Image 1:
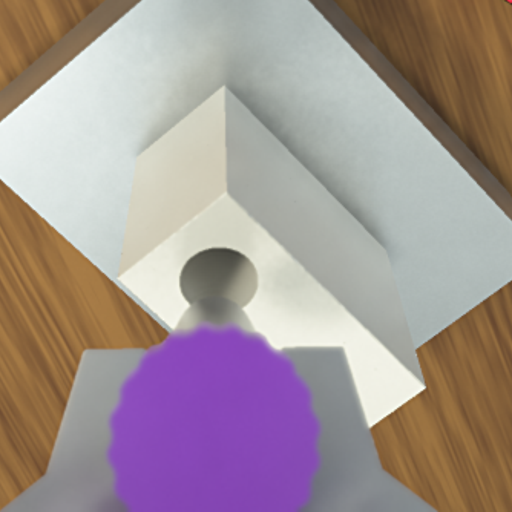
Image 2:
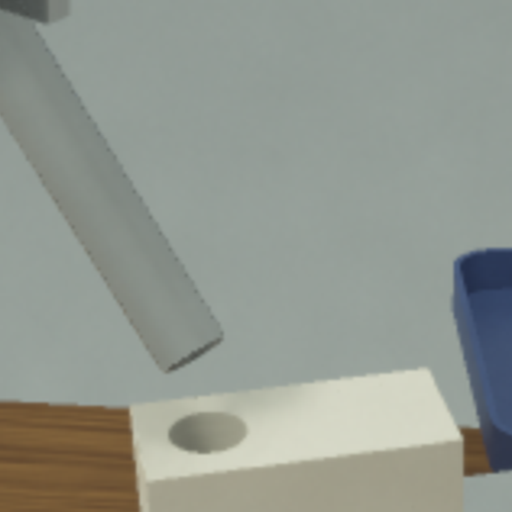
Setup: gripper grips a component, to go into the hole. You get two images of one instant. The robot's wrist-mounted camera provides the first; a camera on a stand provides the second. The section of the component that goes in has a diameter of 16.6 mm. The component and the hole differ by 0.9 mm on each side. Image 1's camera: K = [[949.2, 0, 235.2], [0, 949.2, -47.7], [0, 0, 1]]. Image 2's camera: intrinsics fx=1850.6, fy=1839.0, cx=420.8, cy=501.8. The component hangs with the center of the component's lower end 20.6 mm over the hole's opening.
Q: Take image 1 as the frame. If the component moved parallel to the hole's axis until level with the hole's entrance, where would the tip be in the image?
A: x=214, y=277

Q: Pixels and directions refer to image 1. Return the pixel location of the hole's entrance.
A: x=218, y=281

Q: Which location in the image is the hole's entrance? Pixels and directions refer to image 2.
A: x=208, y=432

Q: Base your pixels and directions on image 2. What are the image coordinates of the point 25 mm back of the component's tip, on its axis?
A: x=134, y=259

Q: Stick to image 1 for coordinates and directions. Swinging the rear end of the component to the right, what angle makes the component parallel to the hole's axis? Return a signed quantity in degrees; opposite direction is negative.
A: -0.1

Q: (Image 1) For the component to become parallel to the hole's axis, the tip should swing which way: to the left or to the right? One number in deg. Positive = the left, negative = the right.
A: -0.1

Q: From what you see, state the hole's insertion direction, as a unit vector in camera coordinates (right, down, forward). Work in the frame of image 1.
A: [-0.02, -0.29, 0.96]

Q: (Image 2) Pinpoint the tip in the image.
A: x=194, y=355

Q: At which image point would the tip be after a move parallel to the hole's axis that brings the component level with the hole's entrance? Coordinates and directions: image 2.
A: x=201, y=432

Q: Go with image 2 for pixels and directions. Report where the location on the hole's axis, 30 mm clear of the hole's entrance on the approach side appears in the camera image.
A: x=198, y=317

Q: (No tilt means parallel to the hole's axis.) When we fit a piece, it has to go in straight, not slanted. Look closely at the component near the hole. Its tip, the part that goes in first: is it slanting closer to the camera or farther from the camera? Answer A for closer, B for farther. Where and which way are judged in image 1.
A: B

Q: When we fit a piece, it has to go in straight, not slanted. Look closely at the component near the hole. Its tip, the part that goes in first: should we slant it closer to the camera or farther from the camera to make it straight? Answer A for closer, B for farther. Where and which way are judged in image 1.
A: A

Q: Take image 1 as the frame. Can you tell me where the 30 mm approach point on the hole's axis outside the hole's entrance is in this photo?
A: x=219, y=374

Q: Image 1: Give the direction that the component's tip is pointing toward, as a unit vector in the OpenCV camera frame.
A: [-0.02, 0.30, 0.95]

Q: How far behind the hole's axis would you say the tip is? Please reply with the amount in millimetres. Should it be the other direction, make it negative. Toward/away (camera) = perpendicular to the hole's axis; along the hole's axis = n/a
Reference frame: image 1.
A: -1

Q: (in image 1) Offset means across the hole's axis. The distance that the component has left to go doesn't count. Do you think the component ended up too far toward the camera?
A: Yes

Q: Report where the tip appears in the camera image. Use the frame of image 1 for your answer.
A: x=214, y=337
